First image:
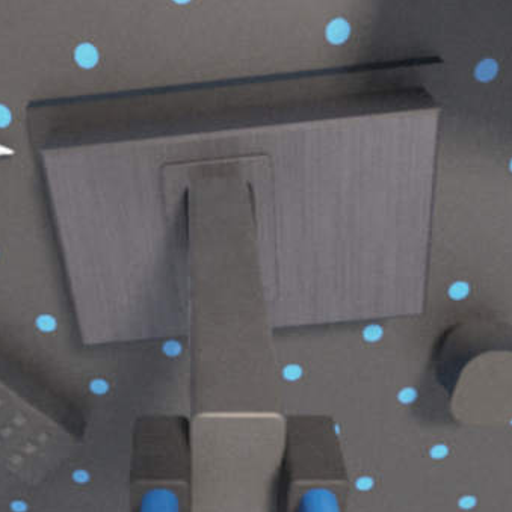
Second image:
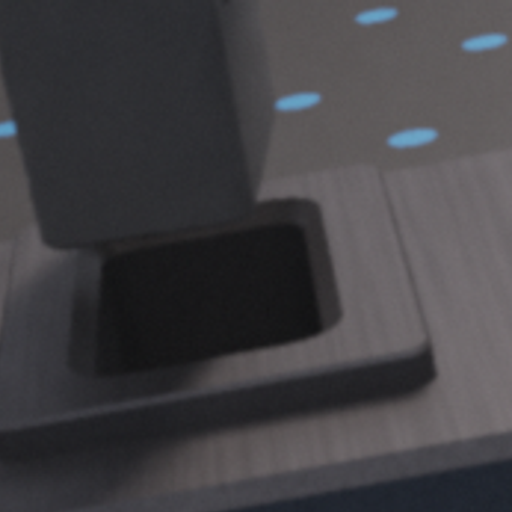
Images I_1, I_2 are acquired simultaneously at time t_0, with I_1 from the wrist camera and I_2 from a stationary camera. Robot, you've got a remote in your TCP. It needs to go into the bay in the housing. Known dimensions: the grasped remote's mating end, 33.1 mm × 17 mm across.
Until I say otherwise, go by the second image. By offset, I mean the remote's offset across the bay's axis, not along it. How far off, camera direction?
6.3 mm too far from the camera.
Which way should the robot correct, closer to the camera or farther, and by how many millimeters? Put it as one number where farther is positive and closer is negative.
-6.3 mm
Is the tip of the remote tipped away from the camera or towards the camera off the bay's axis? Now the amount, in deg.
0°
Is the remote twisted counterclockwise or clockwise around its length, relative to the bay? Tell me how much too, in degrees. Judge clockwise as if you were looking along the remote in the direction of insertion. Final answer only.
clockwise, 6°
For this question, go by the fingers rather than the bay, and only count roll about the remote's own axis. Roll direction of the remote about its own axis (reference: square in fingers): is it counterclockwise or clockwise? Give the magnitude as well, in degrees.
0°
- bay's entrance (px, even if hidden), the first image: (222, 238)
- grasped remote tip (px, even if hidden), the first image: (216, 230)
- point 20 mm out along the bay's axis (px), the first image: (224, 267)
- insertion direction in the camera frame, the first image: [0.00, -0.59, 0.81]
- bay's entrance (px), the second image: (201, 280)
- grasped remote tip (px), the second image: (166, 175)
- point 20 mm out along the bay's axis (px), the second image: (151, 32)
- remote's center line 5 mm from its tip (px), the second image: (154, 114)
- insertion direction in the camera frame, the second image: [0.16, 0.84, 0.51]
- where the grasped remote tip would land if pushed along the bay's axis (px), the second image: (184, 259)
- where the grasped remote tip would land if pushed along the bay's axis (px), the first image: (216, 220)
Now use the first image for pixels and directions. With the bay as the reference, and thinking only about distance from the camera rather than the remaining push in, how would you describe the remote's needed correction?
Further from the camera
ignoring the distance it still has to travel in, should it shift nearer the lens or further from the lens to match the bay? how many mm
further from the lens, 6.2 mm
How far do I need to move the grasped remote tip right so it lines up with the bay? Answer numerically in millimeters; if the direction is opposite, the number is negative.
1.4
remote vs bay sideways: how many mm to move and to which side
1.4 mm, right
